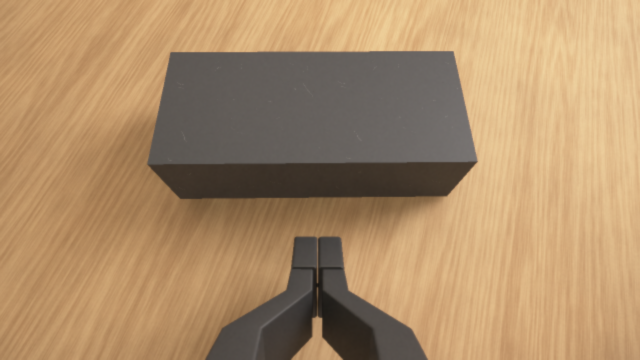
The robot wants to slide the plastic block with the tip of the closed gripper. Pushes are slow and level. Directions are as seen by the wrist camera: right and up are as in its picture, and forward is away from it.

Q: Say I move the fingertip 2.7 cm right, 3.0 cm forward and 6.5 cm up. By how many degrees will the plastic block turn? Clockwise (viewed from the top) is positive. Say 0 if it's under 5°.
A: -33

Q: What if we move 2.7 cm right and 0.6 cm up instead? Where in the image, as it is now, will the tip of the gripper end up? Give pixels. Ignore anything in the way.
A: (381, 247)

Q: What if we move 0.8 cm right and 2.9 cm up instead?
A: (337, 190)
